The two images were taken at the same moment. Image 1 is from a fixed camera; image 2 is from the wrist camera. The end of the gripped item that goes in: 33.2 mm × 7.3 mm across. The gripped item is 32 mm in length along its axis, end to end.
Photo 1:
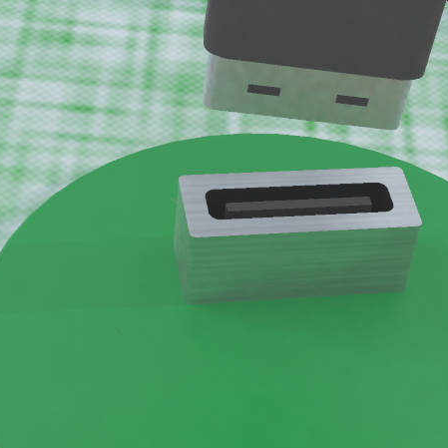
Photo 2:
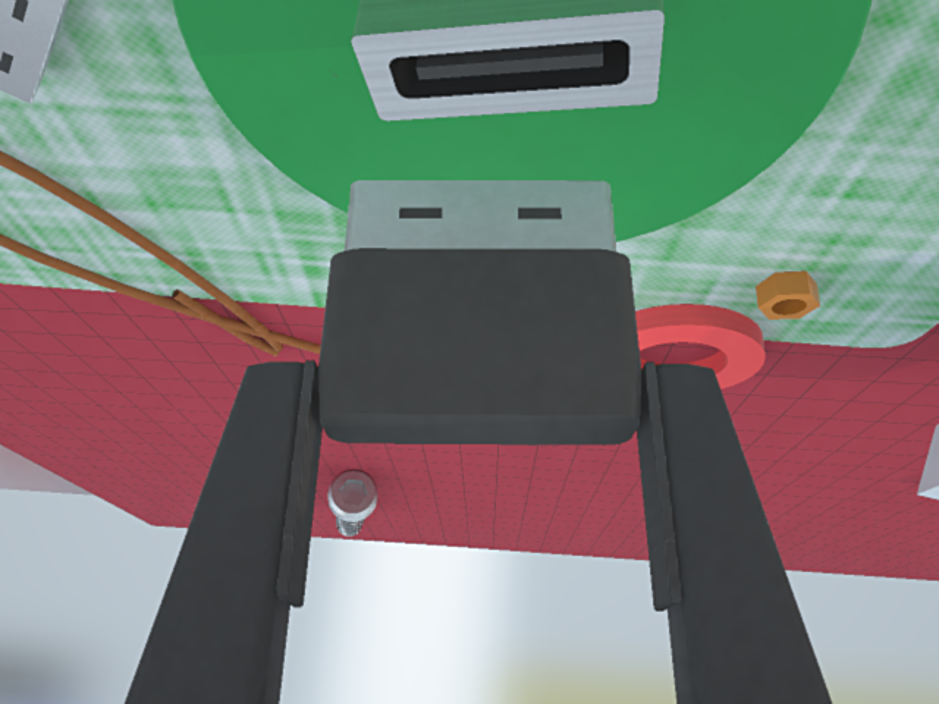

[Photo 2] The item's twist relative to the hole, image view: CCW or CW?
CW
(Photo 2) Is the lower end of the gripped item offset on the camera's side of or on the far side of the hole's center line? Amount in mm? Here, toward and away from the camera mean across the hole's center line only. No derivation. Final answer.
far side, 1 mm
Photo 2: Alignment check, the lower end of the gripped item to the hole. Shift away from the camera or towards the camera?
towards
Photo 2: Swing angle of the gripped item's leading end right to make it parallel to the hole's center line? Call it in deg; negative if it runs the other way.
4
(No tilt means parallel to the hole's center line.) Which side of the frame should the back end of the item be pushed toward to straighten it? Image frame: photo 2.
Left
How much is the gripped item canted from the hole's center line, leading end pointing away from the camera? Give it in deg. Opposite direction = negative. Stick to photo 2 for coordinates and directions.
1
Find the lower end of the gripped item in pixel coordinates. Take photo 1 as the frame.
[301, 107]
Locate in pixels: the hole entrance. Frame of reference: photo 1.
[300, 200]
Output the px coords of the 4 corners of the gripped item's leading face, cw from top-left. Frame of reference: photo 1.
[202, 82], [395, 105], [399, 132], [202, 109]
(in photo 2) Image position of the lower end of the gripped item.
[480, 197]
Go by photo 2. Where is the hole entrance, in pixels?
[507, 71]
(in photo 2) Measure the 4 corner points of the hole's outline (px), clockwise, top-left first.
[385, 57], [630, 38], [628, 84], [399, 100]
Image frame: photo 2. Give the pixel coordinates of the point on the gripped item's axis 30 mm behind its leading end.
[479, 411]
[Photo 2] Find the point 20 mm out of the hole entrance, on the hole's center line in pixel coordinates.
[500, 183]
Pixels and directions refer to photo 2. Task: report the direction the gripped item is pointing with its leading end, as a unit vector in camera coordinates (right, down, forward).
[0.01, -0.90, 0.45]
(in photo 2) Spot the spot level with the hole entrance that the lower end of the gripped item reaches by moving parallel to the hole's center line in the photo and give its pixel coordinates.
[490, 75]
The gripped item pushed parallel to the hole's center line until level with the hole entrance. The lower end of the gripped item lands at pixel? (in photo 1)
[286, 203]
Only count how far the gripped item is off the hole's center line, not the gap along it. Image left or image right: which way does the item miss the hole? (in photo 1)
Image left
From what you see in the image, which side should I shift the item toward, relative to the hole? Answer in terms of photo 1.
The right
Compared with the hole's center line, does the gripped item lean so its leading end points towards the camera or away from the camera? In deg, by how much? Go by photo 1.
towards, 1°
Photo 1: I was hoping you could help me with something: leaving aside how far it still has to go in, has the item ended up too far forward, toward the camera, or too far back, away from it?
forward
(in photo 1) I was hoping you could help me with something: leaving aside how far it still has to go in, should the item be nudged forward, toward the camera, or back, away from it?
back
